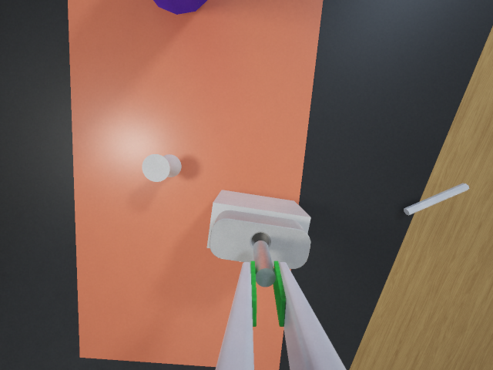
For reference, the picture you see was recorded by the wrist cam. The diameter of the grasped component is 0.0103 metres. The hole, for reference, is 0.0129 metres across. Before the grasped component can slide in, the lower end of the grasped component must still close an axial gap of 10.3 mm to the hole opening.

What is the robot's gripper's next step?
It's lined up and straight, so push it straight in.
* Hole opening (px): (260, 241)
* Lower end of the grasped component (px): (260, 247)
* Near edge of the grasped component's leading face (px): (259, 240)
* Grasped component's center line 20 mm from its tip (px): (263, 263)
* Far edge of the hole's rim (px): (261, 250)
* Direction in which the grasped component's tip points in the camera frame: [0.00, -0.14, 0.99]
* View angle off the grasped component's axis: 25 degrees
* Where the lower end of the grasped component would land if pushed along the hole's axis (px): (259, 241)
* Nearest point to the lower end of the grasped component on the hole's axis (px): (261, 248)
